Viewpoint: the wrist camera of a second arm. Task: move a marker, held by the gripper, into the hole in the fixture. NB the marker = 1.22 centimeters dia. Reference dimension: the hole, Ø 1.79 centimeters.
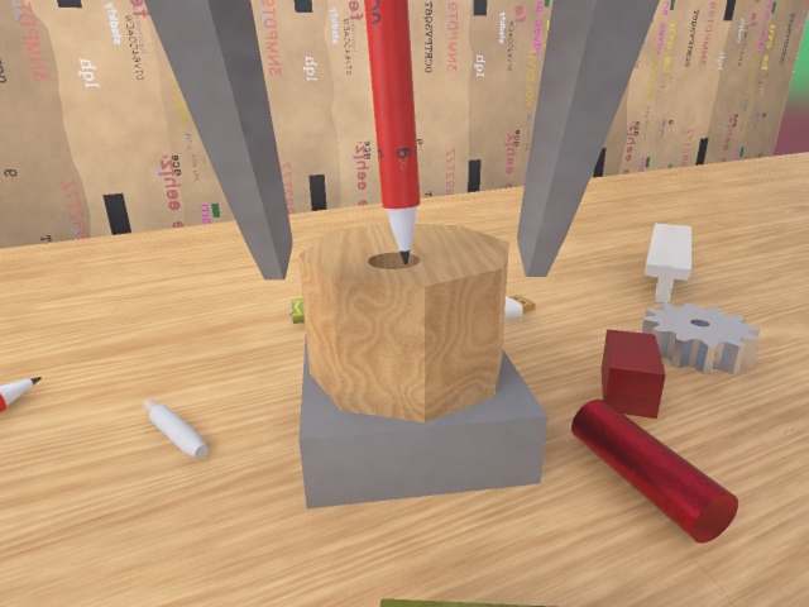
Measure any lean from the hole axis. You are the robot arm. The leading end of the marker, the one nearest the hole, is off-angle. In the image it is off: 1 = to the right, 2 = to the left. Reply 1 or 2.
1
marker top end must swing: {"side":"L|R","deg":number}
{"side":"R","deg":3}
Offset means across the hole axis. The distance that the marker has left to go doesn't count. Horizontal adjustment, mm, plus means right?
-4 mm
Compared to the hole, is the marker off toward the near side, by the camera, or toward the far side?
Toward the near side, 4 mm.
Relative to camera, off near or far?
Near
